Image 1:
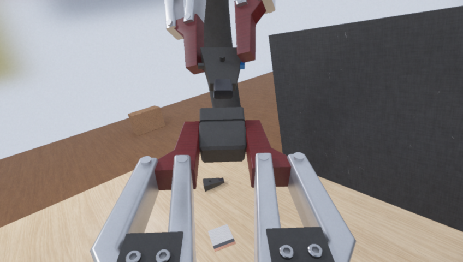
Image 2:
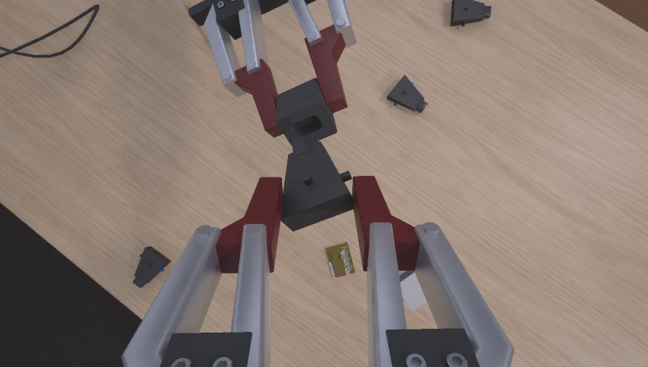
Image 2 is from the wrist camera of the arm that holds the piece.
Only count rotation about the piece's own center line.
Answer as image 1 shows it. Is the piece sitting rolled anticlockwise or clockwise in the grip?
clockwise

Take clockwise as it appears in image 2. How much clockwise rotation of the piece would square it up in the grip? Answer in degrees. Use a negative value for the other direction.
23

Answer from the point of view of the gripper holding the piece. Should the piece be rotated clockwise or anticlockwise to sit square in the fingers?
clockwise
